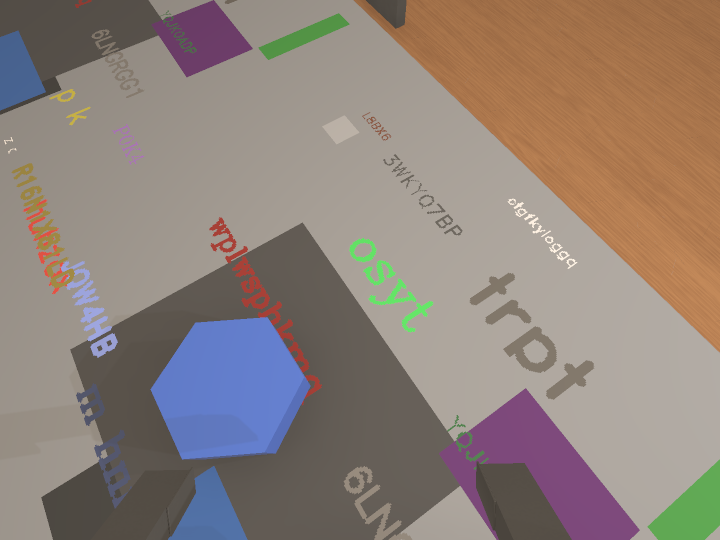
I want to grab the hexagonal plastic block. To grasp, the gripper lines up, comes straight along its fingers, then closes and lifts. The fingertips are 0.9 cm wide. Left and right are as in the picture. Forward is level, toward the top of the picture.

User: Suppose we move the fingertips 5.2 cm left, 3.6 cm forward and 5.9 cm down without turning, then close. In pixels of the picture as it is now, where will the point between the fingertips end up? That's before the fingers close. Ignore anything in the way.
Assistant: (237, 389)

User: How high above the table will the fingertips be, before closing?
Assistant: 0.8 cm

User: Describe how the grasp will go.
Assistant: It's held firmly, and lifts cleanly.

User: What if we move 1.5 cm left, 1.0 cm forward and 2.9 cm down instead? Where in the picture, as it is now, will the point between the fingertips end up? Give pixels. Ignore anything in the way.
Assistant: (303, 445)

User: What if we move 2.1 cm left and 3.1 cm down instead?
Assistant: (286, 474)

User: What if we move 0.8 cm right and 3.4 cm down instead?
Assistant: (360, 473)

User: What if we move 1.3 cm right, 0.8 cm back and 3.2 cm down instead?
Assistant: (375, 497)

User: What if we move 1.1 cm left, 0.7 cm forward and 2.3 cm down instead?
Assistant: (309, 454)

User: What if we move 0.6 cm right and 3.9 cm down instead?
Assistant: (356, 473)

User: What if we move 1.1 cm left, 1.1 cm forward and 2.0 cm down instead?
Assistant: (308, 442)
